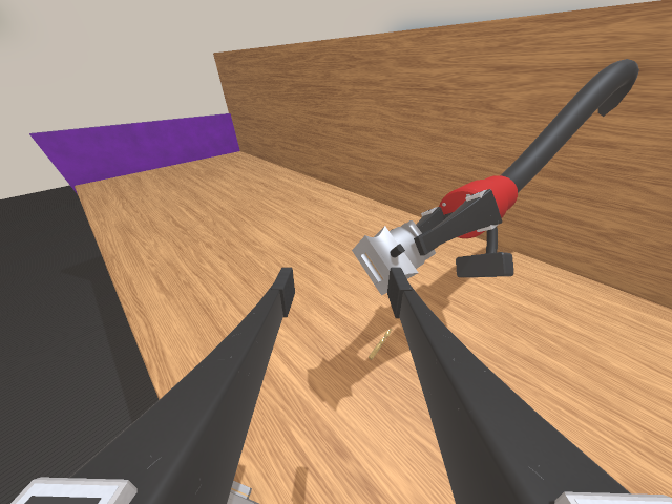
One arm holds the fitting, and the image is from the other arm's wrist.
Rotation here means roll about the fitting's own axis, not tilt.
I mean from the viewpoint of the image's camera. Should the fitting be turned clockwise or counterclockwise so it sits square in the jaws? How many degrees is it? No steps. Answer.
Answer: 19 degrees clockwise

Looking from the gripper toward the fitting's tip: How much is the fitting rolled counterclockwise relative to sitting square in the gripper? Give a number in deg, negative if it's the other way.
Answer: -19
